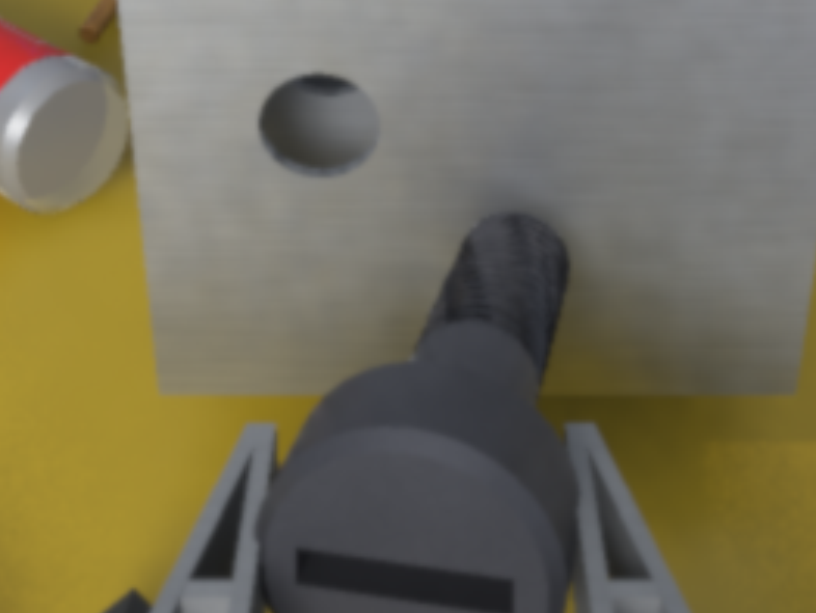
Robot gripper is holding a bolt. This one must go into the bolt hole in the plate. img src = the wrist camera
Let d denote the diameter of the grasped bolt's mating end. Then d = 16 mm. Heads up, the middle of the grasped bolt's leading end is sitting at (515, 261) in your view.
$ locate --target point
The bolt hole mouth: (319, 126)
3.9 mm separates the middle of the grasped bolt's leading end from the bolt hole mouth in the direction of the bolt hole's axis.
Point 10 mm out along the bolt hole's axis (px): (314, 166)
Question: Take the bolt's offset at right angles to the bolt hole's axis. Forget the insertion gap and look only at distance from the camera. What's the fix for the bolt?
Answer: Move it toward the camera.
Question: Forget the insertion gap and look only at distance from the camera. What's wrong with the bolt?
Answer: Too far from the camera.
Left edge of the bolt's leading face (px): (464, 257)
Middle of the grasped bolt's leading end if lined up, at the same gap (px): (317, 141)
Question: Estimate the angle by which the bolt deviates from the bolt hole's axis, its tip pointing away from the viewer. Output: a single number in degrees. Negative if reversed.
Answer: 12.0
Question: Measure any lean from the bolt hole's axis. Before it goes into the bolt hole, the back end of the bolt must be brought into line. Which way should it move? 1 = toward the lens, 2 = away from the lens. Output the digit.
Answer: 2
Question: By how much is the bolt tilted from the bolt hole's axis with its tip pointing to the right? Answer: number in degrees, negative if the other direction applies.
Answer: 11.8
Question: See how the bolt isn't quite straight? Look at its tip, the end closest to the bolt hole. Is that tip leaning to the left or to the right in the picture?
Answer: Right
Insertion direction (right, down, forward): [0.00, -0.46, 0.89]
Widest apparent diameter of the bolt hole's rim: 122 px
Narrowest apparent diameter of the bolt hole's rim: 103 px
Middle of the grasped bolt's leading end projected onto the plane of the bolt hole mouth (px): (513, 245)
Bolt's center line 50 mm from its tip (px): (448, 451)
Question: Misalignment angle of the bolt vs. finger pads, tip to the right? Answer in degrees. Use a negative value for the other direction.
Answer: 11.7
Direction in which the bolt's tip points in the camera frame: [0.20, -0.26, 0.95]
